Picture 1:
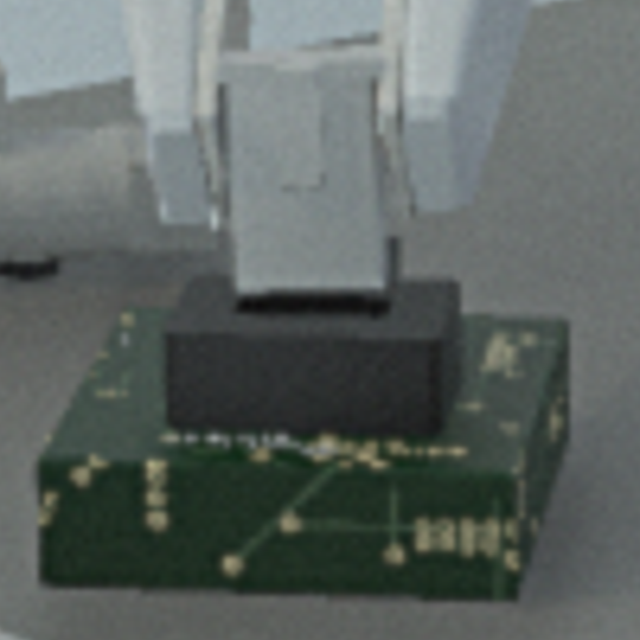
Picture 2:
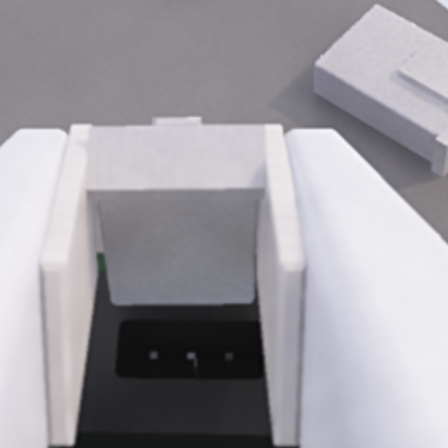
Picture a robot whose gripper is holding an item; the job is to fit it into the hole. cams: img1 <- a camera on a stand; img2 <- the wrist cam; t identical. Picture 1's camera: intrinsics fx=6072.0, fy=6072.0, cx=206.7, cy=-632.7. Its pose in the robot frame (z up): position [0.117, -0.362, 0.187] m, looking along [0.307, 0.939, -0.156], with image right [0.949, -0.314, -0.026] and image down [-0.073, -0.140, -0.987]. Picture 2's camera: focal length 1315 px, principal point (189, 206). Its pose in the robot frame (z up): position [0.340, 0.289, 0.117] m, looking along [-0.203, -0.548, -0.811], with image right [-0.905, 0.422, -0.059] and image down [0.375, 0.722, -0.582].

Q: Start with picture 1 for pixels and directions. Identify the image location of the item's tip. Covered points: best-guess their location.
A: (312, 283)

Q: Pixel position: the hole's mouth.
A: (313, 305)

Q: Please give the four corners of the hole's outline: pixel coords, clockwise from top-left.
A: (242, 292), (395, 296), (385, 318), (231, 314)

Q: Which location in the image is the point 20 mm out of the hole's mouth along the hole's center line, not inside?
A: (309, 121)

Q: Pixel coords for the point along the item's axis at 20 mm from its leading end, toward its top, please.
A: (301, 94)

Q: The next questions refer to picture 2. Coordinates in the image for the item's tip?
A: (182, 278)

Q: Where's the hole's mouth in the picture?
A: (190, 349)

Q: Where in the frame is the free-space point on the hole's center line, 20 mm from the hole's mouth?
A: (178, 248)

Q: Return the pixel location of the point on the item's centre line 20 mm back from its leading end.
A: (177, 180)

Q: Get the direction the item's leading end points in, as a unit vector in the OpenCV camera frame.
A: [0.02, 0.52, 0.85]

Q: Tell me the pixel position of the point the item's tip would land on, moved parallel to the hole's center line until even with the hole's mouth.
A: (184, 299)

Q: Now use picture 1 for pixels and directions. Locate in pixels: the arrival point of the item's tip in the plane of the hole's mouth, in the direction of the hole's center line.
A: (313, 324)

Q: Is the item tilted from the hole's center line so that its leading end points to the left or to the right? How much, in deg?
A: right, 1.9°

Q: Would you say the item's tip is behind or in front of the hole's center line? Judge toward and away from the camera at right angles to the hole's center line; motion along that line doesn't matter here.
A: in front

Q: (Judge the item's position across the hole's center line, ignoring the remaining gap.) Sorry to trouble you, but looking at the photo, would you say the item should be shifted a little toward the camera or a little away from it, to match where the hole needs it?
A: away

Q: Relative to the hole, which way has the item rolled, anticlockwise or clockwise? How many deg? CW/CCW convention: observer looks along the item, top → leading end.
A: anticlockwise, 2.6°

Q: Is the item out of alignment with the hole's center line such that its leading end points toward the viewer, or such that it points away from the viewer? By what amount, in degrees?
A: toward, 4.3°

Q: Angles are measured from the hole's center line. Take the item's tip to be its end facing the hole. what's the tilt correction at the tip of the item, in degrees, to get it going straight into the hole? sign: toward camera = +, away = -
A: -4.3°

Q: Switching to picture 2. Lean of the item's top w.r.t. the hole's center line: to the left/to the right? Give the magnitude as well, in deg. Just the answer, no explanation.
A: right, 1.9°

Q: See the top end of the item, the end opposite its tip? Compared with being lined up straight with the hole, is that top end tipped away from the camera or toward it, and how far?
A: Toward the camera, 4.3 degrees.

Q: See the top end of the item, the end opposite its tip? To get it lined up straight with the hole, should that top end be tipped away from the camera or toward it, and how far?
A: Away from the camera, 4.3 degrees.

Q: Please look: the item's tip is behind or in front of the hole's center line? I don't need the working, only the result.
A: behind

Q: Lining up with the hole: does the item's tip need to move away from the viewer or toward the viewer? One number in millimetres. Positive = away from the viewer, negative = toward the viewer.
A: -6.5
